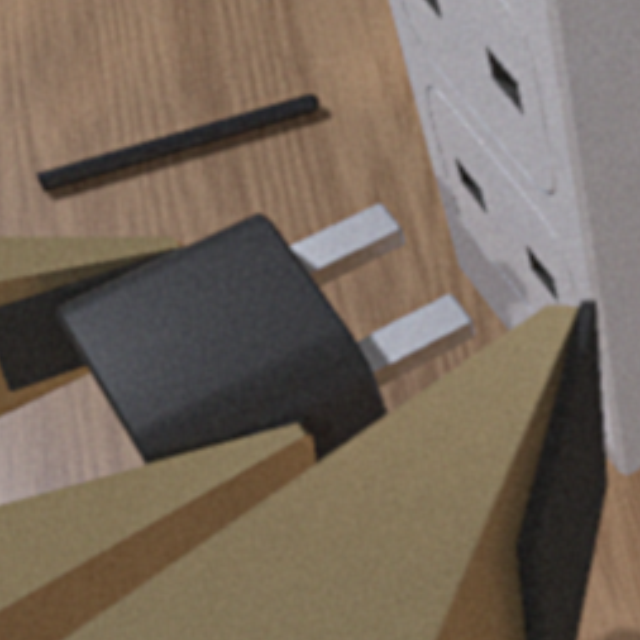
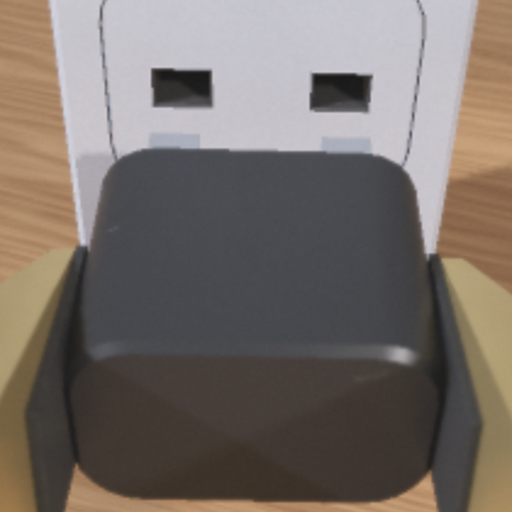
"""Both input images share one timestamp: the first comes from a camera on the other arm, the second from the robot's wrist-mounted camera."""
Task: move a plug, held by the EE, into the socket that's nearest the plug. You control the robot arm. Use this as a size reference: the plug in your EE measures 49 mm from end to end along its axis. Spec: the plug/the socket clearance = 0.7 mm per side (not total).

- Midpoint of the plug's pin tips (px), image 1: (428, 267)
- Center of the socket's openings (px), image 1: (506, 228)
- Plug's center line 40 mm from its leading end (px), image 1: (182, 391)
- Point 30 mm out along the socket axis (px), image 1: (331, 316)
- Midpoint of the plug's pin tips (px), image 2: (260, 146)
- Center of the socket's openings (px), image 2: (261, 90)
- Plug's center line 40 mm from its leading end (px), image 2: (255, 365)
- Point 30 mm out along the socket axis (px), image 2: (258, 224)
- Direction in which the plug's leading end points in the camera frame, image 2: [0.00, -0.70, 0.72]
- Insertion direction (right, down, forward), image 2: [0.00, -0.70, 0.72]
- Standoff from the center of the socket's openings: 14 mm
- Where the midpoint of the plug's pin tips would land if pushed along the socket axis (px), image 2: (261, 91)
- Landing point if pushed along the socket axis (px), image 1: (506, 229)
